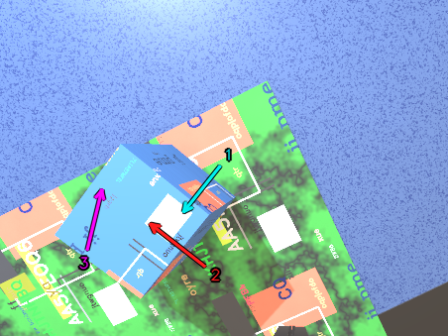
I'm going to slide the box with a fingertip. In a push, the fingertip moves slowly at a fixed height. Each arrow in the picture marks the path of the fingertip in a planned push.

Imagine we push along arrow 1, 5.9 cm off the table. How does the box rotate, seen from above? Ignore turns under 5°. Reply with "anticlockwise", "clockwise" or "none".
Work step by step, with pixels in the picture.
The push goes from (219, 166) to (183, 211).
In the picture, it goes mostly down.
The center of mass is at (157, 213). Projected to the push's height, it's at (146, 218).
The push's line passes right of the center of mass.
Pushing down, right of the center of mass, turns it clockwise.
Answer: clockwise
